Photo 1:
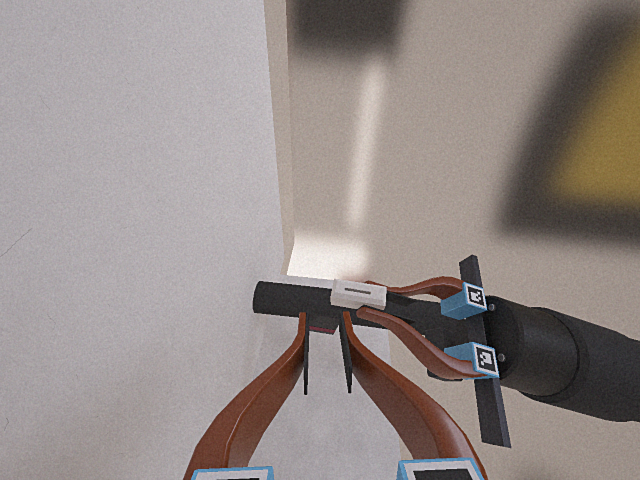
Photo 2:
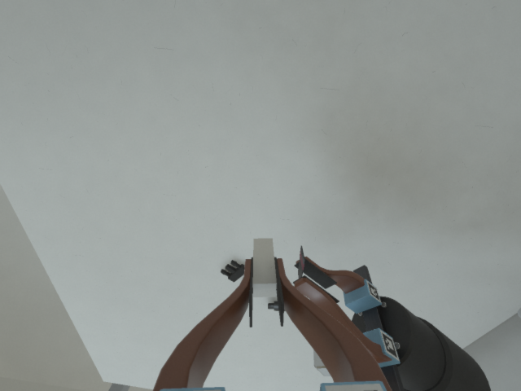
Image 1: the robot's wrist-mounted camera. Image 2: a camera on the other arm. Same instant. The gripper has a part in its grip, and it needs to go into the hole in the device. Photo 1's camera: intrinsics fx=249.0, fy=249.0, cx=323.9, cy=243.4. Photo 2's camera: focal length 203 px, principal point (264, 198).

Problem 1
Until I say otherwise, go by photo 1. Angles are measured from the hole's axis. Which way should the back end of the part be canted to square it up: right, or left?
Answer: It should be canted left.

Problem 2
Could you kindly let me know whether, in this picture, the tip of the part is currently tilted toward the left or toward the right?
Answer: The tip is tilted toward the left.

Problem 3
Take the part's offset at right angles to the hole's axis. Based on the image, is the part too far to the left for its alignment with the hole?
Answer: Yes

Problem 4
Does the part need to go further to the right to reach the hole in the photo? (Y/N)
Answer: Y

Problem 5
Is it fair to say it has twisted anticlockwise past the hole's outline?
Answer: Yes

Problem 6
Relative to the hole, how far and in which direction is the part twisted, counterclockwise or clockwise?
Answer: It's twisted 4° counterclockwise.

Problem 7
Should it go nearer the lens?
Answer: No

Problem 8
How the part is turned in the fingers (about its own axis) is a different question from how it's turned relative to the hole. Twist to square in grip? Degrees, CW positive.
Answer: -9°

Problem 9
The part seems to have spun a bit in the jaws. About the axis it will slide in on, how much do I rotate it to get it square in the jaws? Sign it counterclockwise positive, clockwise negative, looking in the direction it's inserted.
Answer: 9°
